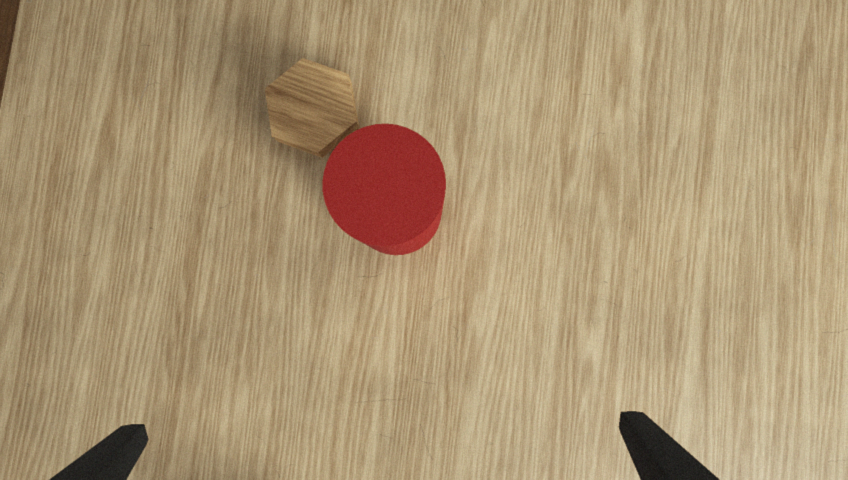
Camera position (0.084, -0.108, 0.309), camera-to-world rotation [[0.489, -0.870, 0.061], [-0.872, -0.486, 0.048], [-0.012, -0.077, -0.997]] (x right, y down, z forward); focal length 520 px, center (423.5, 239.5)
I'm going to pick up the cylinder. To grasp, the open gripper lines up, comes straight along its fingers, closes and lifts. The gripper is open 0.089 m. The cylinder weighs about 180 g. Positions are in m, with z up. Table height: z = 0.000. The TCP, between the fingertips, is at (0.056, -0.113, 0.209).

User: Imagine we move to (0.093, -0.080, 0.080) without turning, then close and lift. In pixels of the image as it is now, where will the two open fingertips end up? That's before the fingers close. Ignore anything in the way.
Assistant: (285, 234) and (485, 228)

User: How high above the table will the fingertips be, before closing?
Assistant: 0.080 m

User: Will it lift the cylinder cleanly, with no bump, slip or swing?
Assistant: No

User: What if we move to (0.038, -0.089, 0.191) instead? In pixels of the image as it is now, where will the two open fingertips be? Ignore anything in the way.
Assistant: (57, 423) and (455, 412)

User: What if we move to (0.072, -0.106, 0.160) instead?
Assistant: (250, 319) and (562, 310)
